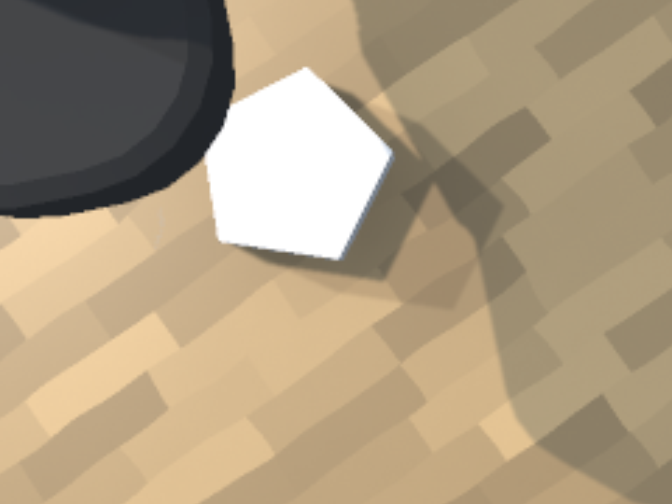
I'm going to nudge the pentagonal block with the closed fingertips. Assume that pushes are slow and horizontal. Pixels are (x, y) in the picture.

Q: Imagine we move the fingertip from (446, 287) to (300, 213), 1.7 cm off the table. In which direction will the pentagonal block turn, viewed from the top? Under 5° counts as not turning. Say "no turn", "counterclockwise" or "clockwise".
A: clockwise
